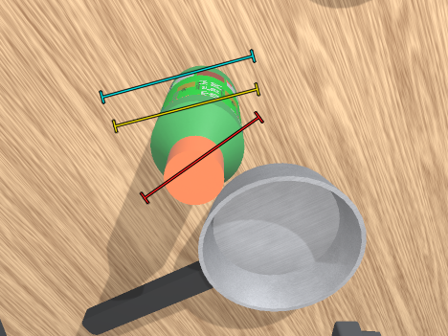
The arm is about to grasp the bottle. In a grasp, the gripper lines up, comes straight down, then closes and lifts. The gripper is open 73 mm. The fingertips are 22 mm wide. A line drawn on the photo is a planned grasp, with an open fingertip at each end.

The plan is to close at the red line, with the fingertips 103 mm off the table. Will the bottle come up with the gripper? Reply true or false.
true
